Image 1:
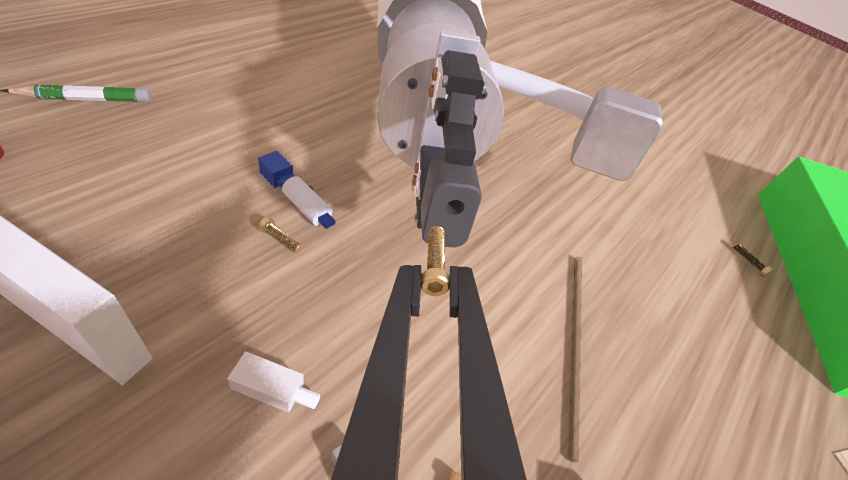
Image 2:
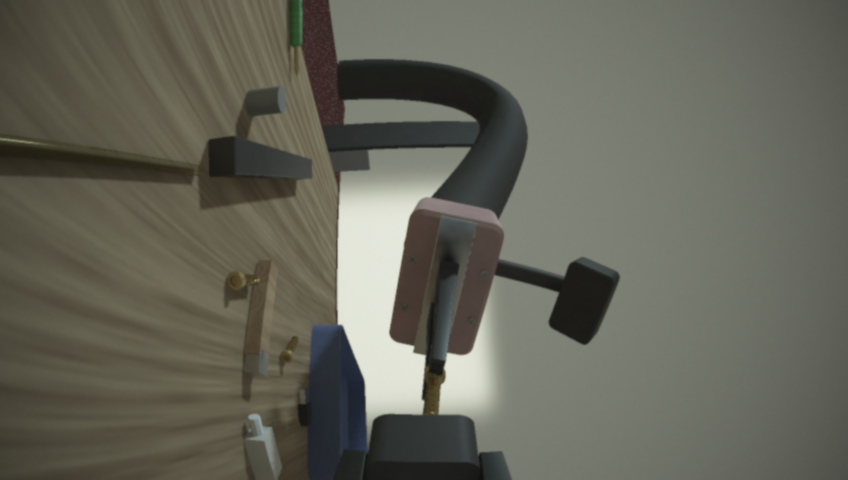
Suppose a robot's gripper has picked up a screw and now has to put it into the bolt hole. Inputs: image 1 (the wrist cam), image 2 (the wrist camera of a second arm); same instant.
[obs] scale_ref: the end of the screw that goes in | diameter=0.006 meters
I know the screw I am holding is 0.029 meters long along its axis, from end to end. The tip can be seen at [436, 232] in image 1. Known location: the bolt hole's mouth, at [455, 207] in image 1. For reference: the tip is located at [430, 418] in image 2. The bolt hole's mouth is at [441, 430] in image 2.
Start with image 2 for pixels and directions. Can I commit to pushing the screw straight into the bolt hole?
No. Swing the screw's tail end 5° left and 5° to the near side, pivoting on its tip. Shift the screw 3.7 mm right and 6.9 mm to the near side. Then guide it straight in.
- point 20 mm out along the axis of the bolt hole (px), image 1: [459, 244]
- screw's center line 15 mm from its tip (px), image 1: [436, 259]
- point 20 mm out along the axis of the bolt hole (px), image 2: [439, 388]
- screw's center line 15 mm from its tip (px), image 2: [432, 392]
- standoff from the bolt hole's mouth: 11.2 mm
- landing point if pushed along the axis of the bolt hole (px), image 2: [430, 442]
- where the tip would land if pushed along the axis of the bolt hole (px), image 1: [435, 212]
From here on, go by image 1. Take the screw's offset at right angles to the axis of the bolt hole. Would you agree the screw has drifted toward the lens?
No
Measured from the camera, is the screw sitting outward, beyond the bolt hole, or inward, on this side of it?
Outward
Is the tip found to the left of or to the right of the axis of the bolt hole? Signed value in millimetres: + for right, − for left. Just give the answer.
-7.7
